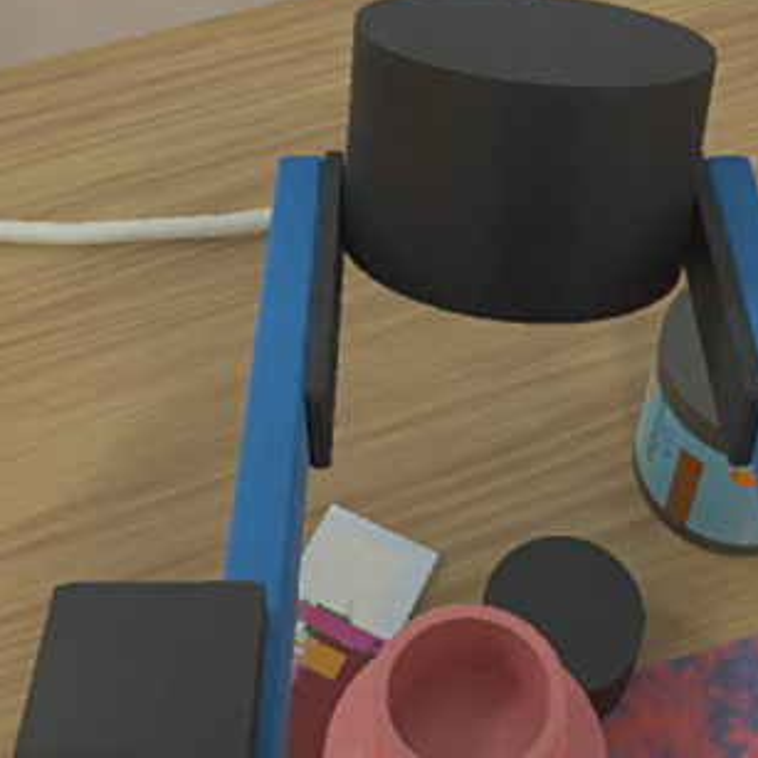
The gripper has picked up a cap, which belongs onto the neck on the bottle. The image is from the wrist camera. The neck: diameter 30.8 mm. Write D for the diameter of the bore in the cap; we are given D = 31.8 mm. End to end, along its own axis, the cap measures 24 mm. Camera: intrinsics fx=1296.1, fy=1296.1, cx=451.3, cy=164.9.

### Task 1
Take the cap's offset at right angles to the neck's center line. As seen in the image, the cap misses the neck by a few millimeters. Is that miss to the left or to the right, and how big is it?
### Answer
To the right, 2.1 mm
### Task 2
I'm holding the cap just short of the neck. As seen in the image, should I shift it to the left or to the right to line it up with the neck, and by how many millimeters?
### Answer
To the left, 2.1 mm
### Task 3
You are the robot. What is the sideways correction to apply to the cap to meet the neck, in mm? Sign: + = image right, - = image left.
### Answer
-2.1 mm
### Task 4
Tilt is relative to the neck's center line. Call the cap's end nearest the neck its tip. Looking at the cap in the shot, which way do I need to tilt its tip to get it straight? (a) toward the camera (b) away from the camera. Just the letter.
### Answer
b
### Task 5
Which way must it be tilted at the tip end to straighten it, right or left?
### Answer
right
